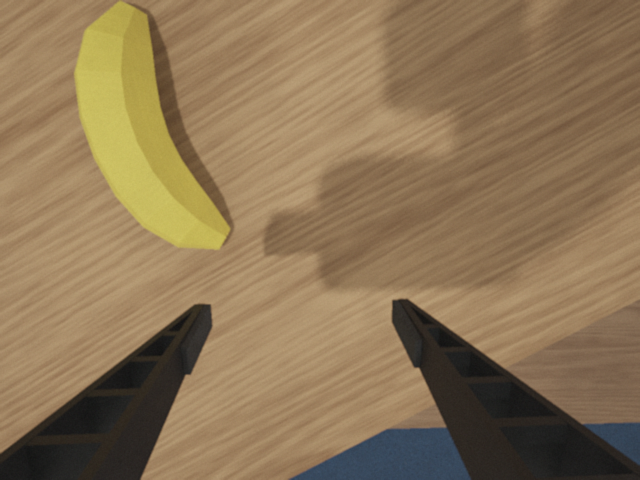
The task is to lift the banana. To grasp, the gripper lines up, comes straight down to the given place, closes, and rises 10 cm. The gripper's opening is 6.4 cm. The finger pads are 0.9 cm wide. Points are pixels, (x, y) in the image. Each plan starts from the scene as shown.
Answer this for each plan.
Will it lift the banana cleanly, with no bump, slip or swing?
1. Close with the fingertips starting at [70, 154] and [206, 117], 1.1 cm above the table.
Yes.
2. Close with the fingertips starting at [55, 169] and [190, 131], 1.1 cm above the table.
Yes.
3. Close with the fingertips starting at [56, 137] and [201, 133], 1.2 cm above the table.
Yes.
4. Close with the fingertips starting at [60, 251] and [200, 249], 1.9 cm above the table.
No.
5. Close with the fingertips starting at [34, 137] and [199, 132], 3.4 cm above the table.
No.
